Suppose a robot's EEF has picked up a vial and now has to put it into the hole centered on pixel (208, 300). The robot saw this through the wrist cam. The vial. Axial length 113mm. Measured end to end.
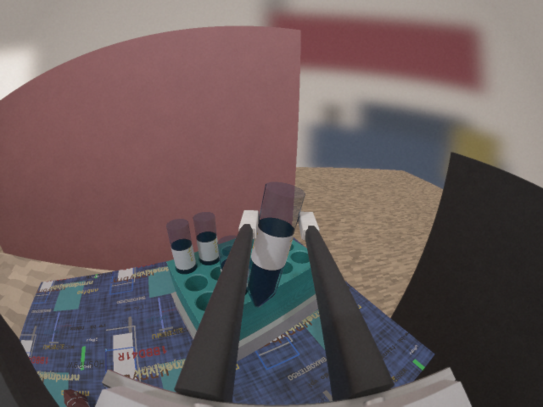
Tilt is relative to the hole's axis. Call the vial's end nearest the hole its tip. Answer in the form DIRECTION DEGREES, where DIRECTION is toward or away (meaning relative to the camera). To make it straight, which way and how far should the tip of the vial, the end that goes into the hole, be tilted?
toward 3.0
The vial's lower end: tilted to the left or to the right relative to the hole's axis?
left
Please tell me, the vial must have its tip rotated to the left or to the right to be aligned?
To the right.
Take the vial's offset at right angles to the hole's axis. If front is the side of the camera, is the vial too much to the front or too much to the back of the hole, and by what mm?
Too much to the front, 29.3 mm.
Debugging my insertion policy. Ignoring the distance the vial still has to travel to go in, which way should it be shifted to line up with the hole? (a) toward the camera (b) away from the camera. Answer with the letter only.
b
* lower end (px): (256, 304)
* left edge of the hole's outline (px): (195, 301)
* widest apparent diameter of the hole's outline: 25 px
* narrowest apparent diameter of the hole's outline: 19 px
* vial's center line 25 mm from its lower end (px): (261, 286)
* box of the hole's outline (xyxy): [195, 291, 221, 310]
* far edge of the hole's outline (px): (208, 291)
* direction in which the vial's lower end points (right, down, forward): [-0.20, 0.90, 0.39]
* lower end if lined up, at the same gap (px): (205, 288)
